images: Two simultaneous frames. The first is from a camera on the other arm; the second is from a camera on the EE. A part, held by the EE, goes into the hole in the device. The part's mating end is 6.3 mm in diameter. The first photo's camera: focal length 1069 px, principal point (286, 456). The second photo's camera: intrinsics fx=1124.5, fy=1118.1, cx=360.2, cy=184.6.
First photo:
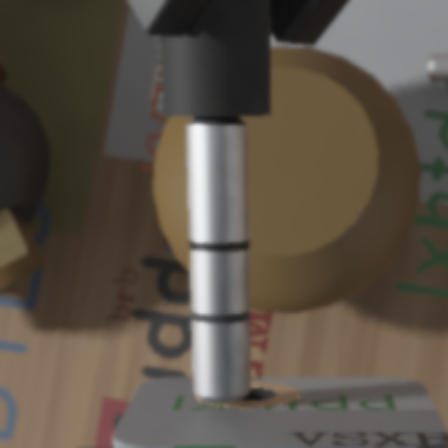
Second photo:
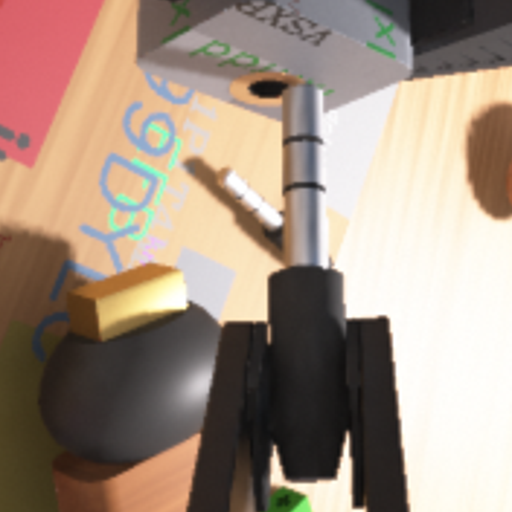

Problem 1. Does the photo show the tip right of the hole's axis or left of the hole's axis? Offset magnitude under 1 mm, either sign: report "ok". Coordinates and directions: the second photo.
Right
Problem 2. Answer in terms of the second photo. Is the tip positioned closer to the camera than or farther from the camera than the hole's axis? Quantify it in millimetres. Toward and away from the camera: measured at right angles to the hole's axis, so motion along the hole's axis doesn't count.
Closer, 1.4 mm
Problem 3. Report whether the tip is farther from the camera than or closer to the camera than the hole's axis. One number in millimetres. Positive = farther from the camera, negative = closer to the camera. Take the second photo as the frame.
-1.4
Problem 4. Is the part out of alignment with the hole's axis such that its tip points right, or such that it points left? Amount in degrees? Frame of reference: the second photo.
0 deg
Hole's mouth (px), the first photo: (247, 394)
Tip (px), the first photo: (222, 398)
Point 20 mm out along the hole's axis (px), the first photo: (245, 217)
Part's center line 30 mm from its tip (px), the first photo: (217, 115)
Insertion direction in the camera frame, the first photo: [0.00, 0.95, 0.31]
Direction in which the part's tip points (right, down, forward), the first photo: [0.00, 0.95, 0.31]
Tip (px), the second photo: (302, 88)
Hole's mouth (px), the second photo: (269, 89)
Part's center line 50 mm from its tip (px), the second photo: (309, 416)
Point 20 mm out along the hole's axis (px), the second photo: (270, 210)
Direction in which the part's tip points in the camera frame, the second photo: [-0.04, -0.94, 0.35]
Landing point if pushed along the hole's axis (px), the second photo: (302, 84)
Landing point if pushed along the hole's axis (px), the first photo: (222, 404)
